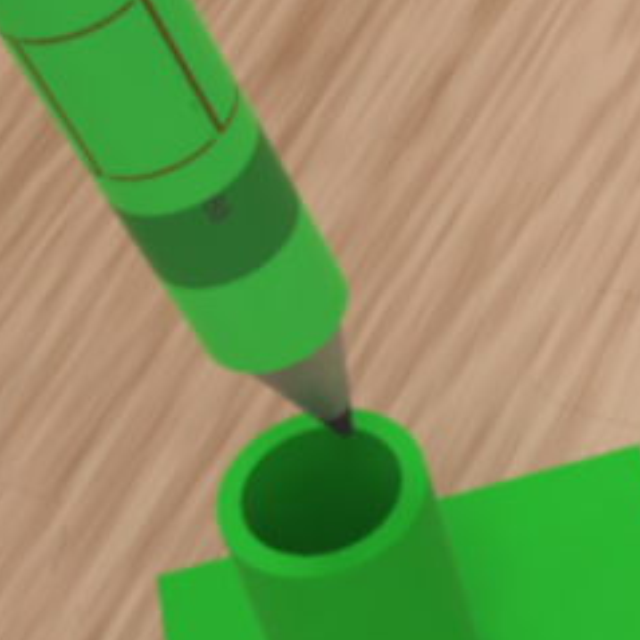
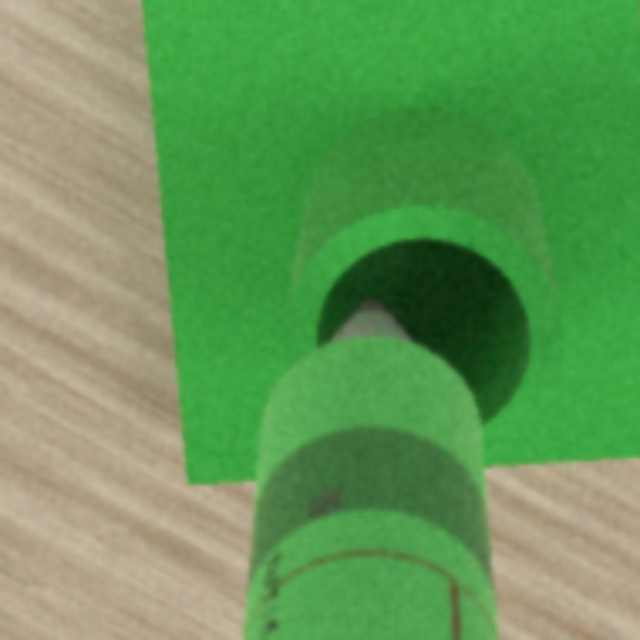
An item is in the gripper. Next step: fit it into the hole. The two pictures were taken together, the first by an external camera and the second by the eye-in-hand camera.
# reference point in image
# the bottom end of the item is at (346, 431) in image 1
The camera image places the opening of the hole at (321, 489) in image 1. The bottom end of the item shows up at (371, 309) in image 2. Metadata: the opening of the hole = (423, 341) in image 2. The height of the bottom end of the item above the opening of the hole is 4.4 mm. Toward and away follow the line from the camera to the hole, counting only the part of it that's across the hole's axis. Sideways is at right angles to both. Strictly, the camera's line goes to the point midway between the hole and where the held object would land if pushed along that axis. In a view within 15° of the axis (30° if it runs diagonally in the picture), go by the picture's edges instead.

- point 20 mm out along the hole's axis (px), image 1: (285, 389)
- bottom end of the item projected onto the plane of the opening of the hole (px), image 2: (372, 295)
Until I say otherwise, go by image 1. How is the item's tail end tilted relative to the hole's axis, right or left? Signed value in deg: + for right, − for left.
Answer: -8
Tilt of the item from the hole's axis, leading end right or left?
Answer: right
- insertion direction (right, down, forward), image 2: [0.03, -0.21, 0.98]
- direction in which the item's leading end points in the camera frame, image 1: [0.20, 0.62, 0.76]
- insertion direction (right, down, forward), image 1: [0.06, 0.67, 0.74]
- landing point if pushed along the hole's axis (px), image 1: (353, 452)
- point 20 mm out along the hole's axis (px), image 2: (424, 411)
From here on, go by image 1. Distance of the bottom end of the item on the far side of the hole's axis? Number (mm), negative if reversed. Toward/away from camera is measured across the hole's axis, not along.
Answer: 4.0
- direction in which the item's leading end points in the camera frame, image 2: [0.01, -0.35, 0.94]
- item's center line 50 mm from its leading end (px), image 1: (188, 169)
